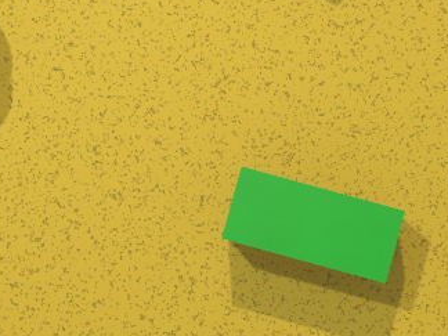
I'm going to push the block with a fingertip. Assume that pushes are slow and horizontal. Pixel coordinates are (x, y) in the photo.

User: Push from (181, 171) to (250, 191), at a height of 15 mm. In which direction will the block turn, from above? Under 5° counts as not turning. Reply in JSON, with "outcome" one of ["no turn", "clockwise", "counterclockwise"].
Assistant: {"outcome": "no turn"}
